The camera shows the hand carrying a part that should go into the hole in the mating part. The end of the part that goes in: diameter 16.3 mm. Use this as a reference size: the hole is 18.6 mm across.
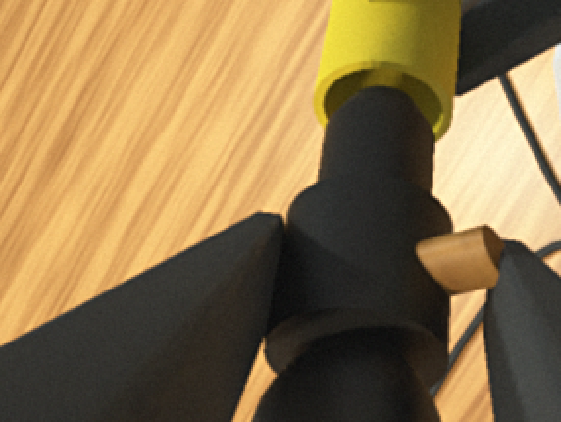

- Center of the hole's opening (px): [383, 110]
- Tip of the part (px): [382, 110]
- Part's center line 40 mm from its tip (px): [358, 341]
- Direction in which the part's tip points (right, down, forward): [0.02, -0.76, 0.65]
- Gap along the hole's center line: 3.0 mm
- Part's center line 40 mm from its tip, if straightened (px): [351, 345]
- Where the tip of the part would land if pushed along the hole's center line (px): [384, 95]
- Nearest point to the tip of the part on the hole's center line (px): [381, 125]

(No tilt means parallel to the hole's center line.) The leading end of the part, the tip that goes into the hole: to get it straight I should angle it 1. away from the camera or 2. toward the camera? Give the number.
2

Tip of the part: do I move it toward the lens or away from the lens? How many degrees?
Toward the lens, 2°

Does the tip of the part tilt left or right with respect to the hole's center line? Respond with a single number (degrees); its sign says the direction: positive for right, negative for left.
-1

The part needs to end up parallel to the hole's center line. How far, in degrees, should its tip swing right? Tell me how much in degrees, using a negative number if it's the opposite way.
1

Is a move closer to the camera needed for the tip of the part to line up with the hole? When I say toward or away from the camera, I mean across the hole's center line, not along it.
No

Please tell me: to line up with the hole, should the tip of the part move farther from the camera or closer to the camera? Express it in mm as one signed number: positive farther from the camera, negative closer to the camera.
3.4
